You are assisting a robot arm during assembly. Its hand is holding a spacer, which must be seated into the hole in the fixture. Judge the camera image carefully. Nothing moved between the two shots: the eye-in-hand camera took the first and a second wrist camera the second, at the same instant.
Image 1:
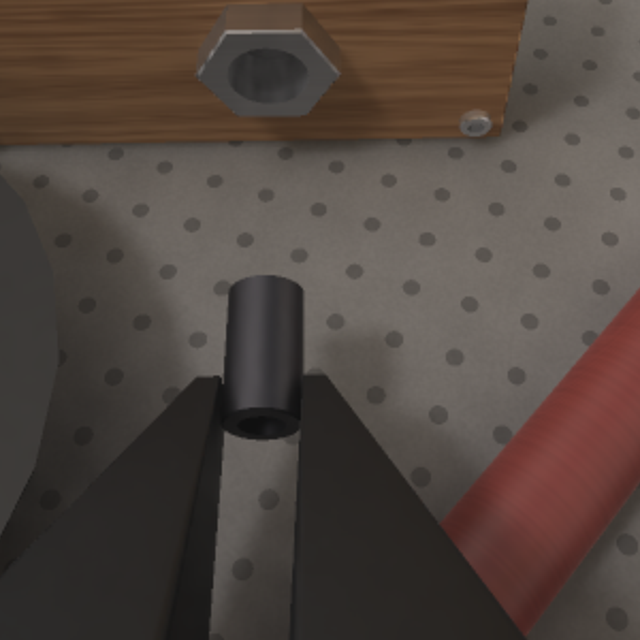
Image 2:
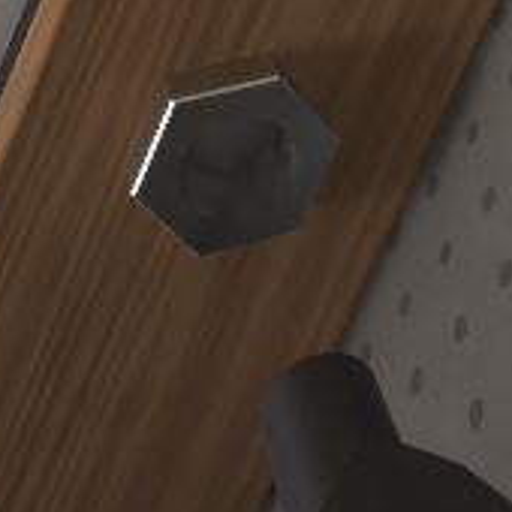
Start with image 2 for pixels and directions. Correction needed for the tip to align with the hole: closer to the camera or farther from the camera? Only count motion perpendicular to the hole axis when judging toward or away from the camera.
Farther
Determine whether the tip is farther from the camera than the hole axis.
No
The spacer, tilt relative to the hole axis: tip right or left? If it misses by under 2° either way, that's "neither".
neither
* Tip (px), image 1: (266, 294)
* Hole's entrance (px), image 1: (268, 76)
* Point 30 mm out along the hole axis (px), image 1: (261, 226)
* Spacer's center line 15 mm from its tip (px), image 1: (263, 395)
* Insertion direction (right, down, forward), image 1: [-0.02, -0.80, 0.60]
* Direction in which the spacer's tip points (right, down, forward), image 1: [-0.02, -0.80, 0.60]
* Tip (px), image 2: (319, 404)
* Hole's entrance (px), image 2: (238, 169)
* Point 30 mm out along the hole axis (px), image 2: (293, 332)
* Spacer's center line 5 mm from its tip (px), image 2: (332, 445)
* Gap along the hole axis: 42 mm
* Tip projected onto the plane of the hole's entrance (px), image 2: (236, 158)
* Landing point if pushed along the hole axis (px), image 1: (275, 73)
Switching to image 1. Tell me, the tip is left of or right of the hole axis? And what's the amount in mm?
Right, 1 mm
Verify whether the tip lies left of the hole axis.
No
